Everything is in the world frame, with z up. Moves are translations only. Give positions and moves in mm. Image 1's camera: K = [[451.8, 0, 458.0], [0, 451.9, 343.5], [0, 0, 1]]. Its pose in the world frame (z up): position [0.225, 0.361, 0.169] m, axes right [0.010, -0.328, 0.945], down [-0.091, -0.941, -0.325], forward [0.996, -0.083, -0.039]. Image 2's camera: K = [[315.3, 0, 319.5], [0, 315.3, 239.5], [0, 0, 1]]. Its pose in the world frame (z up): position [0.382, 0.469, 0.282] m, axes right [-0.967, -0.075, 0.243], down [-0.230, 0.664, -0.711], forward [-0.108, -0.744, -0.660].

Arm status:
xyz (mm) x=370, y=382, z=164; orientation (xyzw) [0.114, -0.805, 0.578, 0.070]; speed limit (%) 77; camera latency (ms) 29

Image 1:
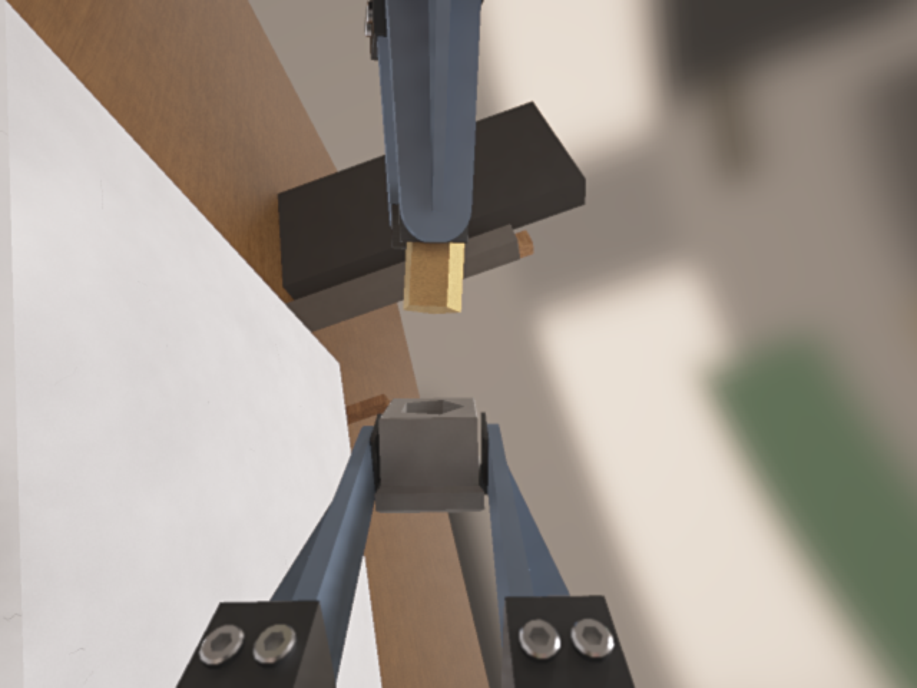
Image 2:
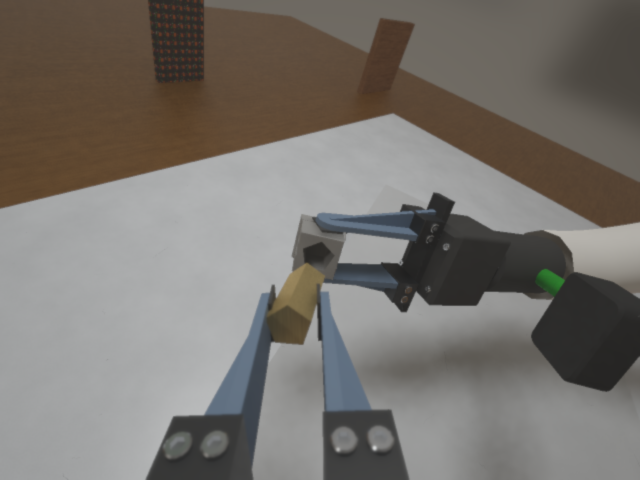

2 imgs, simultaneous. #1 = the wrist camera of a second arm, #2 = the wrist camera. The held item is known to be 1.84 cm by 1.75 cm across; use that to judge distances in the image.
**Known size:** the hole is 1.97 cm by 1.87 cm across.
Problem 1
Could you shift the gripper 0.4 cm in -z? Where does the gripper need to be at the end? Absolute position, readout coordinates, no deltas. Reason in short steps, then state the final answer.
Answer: Now at x=370, y=382, z=164
Move by x=0, y=0, z=-4
x: 370 + 0 = 370
y: 382 + 0 = 382
z: 164 - 4 = 160
So: x=370, y=382, z=160
